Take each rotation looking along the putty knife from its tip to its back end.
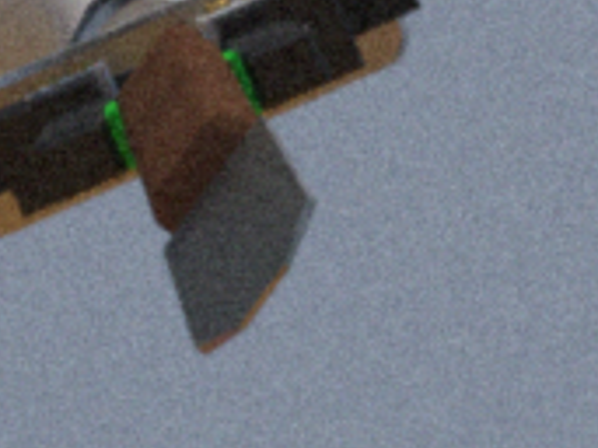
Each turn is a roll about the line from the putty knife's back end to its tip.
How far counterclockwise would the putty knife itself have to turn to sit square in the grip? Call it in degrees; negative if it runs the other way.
-31.1
